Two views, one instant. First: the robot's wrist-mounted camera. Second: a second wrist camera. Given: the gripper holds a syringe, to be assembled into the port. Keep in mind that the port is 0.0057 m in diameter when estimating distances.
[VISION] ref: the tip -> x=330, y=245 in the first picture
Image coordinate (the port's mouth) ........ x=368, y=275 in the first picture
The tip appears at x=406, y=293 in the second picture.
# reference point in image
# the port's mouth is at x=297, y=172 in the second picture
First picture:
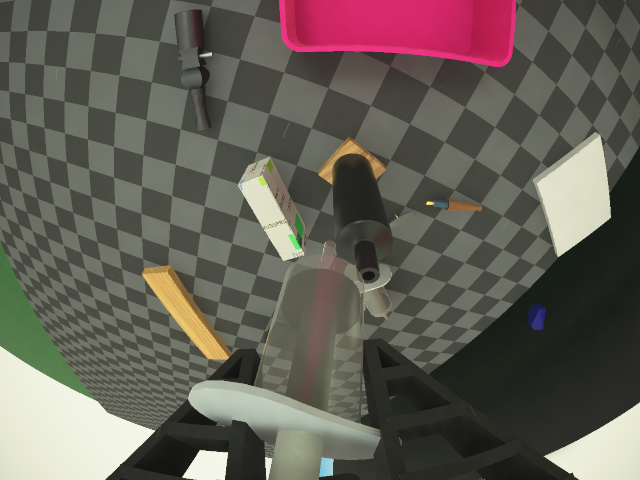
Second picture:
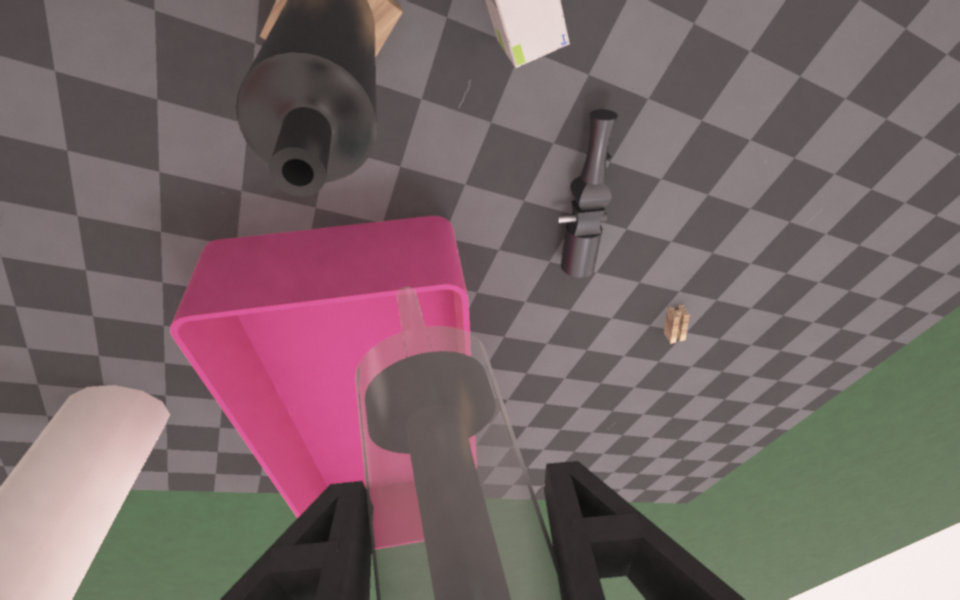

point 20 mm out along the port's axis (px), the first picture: x=373, y=312
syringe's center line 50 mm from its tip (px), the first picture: x=310, y=375
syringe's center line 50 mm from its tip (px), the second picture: x=460, y=542
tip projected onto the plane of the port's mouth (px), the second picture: x=404, y=266
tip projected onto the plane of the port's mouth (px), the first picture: x=330, y=229
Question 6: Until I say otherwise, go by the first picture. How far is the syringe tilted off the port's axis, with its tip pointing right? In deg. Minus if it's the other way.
5
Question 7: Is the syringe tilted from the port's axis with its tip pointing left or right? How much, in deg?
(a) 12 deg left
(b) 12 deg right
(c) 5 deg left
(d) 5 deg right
d
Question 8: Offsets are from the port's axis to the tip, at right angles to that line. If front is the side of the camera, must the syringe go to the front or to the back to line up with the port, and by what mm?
To the back, 26.5 mm.
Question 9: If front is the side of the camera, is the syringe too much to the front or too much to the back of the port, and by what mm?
Too much to the front, 26.5 mm.
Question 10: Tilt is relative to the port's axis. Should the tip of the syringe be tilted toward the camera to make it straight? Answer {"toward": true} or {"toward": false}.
{"toward": true}
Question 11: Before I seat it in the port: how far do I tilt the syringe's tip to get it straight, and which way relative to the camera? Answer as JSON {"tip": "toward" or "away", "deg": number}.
{"tip": "toward", "deg": 3}
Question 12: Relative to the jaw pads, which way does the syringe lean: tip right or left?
right
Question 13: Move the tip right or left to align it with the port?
right
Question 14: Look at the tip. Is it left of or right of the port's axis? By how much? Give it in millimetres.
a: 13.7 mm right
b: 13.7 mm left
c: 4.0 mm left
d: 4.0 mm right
b
